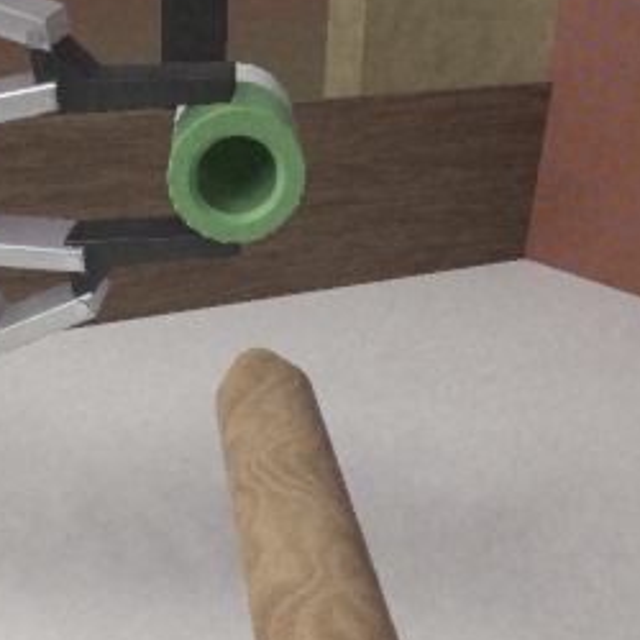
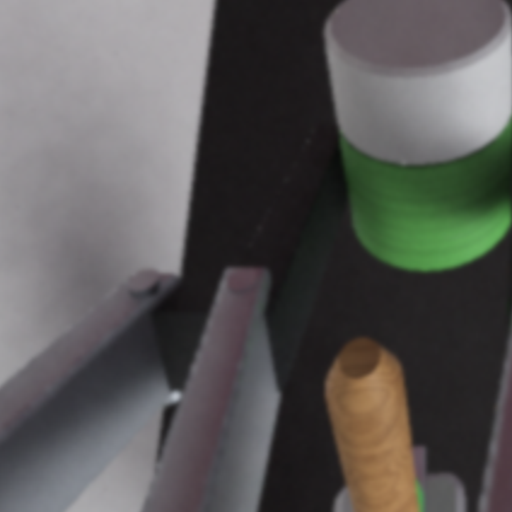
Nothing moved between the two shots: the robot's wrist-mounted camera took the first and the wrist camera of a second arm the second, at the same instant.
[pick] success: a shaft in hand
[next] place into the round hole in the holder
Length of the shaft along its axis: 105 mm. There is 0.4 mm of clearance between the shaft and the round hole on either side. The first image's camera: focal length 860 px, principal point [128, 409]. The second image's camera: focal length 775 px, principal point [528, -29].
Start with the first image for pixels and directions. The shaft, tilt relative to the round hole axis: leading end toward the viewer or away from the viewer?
toward
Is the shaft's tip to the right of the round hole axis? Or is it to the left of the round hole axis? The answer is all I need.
right
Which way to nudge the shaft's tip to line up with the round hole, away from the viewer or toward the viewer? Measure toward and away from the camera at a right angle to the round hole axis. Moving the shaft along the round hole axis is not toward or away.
toward
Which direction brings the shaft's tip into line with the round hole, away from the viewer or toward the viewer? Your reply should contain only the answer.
toward
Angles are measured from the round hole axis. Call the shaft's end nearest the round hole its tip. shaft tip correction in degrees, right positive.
6
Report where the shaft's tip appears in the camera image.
[256, 368]
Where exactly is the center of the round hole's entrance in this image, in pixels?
[236, 178]
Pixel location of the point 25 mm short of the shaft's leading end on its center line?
[273, 437]
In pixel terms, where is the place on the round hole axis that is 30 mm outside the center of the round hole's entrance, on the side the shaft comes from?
[238, 223]
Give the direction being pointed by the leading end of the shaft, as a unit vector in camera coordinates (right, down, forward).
[-0.01, -0.58, 0.82]
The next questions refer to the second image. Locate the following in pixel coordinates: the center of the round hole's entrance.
[434, 205]
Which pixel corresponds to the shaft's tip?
[359, 358]
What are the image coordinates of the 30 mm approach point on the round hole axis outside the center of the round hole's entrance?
[442, 296]
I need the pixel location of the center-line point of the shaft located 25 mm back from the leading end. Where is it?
[368, 406]
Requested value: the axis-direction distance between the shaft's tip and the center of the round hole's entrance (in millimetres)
56.4
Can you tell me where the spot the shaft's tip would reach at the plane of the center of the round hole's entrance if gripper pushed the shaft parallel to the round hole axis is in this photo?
[333, 199]
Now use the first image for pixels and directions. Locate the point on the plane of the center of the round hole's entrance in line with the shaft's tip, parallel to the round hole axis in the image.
[248, 260]
